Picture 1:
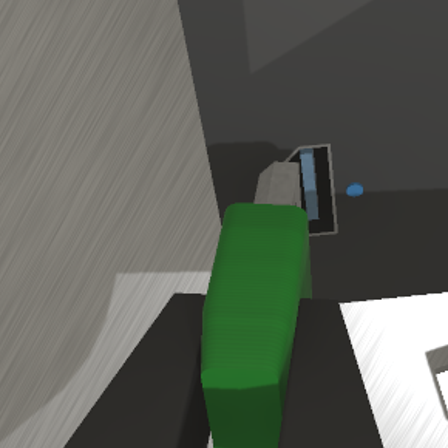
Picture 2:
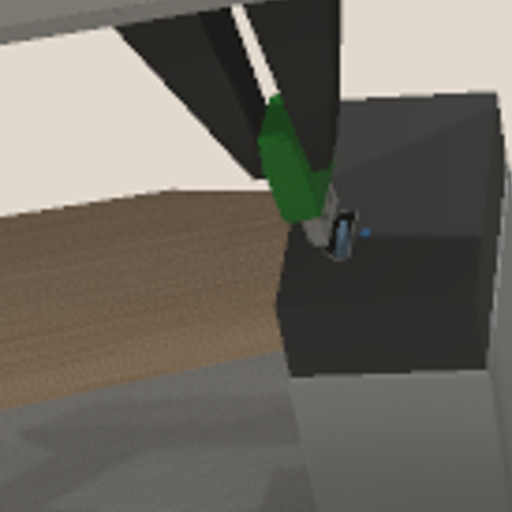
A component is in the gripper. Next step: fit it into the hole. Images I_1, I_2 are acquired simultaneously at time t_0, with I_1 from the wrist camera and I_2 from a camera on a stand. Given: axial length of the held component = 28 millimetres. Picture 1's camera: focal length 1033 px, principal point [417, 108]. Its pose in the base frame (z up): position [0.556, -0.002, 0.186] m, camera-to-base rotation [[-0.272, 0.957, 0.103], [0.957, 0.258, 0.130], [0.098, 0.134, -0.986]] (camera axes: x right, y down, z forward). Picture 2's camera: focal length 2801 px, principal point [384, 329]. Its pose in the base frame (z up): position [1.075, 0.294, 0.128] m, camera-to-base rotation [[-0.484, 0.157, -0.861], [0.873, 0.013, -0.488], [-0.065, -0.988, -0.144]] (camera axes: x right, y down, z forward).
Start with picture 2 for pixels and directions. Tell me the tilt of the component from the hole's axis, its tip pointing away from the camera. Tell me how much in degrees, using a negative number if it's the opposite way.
-2
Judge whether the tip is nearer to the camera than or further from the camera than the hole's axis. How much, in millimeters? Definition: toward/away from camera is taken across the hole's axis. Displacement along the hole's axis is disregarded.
1.7 mm further
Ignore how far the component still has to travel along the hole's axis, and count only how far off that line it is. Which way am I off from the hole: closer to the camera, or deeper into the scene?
Deeper into the scene.
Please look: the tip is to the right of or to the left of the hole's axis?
Left
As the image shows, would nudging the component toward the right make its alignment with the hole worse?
No
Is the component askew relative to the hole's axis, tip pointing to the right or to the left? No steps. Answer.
Right
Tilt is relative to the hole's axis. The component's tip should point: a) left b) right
a
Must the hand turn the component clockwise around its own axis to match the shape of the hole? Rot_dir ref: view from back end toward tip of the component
No
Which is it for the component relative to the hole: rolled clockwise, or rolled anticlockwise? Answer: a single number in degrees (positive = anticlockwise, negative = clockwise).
-2
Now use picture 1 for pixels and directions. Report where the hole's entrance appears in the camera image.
[310, 192]
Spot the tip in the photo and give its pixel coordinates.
[282, 203]
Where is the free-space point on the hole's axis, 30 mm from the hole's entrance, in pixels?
[323, 413]
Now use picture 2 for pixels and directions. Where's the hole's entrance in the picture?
[340, 235]
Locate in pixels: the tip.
[323, 224]
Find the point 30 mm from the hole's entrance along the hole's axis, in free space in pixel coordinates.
[317, 119]
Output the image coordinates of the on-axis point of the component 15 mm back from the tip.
[301, 168]
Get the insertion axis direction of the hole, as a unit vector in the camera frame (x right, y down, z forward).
[0.14, 0.74, 0.66]
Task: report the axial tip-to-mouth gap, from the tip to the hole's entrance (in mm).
2.2
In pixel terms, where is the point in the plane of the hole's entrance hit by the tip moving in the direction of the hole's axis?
[324, 232]
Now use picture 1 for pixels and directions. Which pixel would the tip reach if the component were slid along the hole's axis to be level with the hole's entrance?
[281, 189]
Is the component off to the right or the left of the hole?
It's off to the left.
